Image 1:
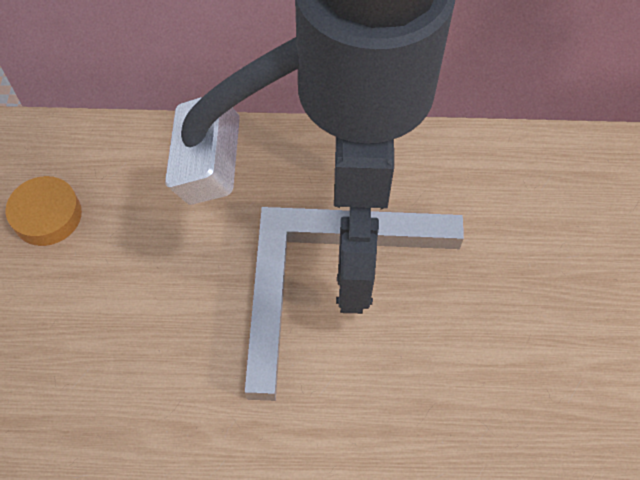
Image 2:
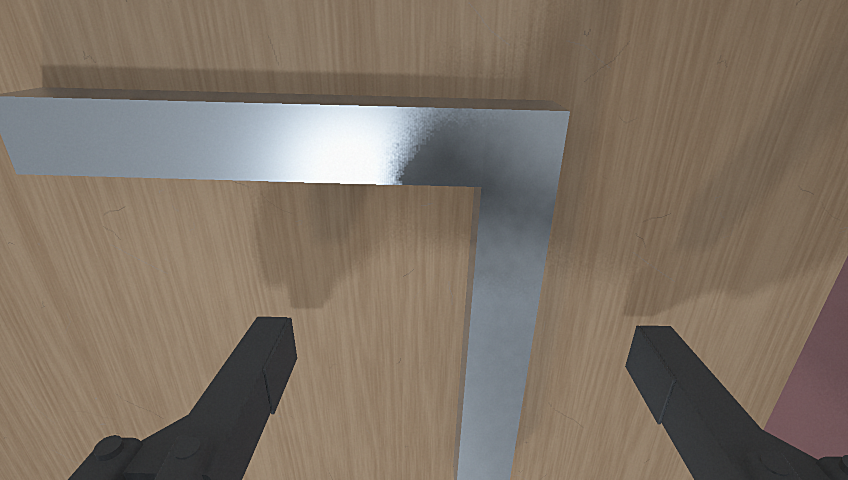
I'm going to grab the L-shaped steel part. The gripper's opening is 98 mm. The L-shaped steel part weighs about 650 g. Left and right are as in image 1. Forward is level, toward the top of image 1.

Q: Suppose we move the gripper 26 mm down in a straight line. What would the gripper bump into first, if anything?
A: The table
